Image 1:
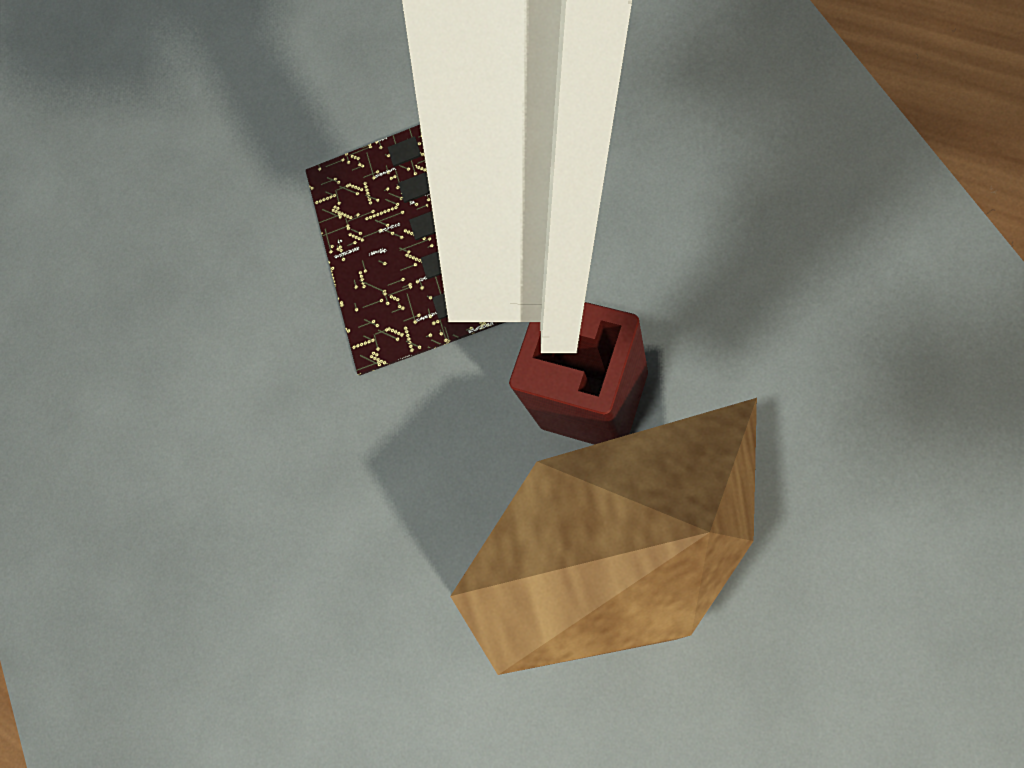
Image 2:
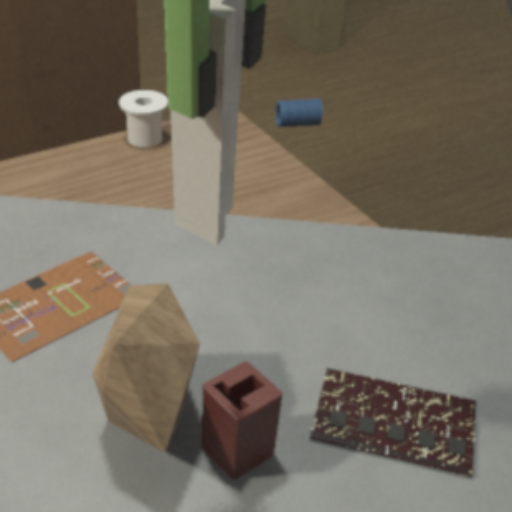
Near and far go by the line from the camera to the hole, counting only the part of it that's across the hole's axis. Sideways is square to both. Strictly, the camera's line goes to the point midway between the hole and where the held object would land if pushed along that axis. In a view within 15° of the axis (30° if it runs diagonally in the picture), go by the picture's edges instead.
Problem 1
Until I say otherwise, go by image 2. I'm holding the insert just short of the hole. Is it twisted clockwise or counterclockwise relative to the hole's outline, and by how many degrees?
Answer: Counterclockwise, 20 degrees.
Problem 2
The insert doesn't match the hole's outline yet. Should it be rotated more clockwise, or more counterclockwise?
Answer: It should be rotated more clockwise.
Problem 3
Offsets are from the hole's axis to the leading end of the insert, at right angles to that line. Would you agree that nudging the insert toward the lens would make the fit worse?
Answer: No
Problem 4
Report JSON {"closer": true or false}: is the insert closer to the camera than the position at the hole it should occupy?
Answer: {"closer": false}
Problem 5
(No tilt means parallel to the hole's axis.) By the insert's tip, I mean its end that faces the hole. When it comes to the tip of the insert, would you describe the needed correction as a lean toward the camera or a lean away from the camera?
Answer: Toward
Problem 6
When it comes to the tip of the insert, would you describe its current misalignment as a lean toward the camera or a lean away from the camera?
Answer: Away
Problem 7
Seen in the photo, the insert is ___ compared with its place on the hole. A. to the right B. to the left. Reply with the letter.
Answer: B
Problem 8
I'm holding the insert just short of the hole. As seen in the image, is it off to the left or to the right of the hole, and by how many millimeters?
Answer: To the left, 16.4 mm
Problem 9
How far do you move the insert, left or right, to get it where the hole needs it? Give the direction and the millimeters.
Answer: 16.4 mm right
